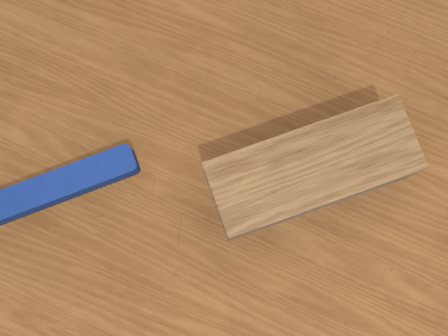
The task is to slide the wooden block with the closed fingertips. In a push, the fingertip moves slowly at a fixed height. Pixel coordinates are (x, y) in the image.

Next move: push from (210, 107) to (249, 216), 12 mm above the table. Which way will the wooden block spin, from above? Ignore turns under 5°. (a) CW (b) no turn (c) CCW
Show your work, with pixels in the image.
In the image, it goes mostly down.
The center of mass is at (309, 171).
The push's line passes left of the center of mass.
Pushing down, left of the center of mass, turns it counterclockwise.
Answer: c
